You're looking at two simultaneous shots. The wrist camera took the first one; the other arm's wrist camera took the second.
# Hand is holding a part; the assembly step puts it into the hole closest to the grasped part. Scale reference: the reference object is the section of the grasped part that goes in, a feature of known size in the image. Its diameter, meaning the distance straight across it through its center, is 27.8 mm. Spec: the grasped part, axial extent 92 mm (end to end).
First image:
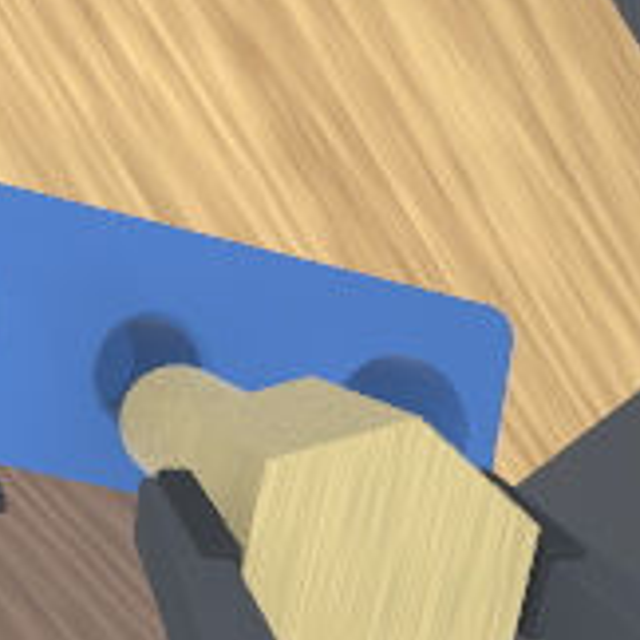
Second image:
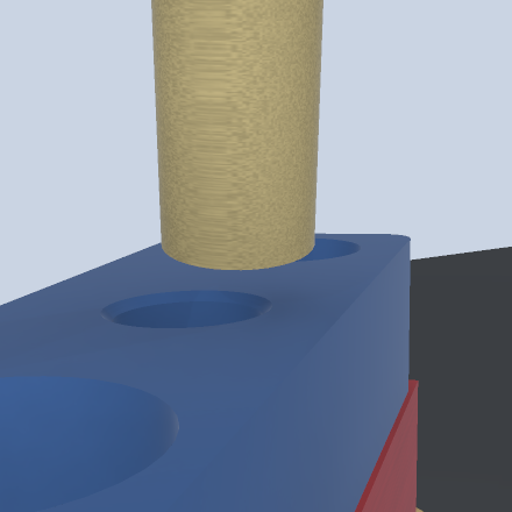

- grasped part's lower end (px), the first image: [178, 423]
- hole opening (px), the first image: [153, 374]
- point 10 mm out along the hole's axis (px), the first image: [173, 380]
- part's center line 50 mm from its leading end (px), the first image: [264, 484]
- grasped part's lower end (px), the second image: [237, 242]
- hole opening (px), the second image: [186, 307]
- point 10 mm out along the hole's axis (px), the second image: [183, 254]
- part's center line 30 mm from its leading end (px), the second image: [237, 72]
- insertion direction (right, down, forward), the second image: [0.04, 0.97, 0.25]
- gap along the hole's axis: 12.0 mm
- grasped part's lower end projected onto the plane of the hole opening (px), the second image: [239, 306]
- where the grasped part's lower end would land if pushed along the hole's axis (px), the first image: [154, 415]
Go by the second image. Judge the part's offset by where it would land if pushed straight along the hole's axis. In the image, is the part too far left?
No
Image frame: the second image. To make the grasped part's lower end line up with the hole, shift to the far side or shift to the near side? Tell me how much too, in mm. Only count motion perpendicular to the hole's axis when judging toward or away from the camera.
far side, 1.2 mm
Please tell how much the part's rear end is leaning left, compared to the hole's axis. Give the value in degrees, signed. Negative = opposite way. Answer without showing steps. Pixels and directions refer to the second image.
-1
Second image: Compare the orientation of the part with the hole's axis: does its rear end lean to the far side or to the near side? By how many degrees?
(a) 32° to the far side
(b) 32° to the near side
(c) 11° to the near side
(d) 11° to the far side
c
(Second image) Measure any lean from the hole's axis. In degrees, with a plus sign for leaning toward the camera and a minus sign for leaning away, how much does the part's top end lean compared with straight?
+11°
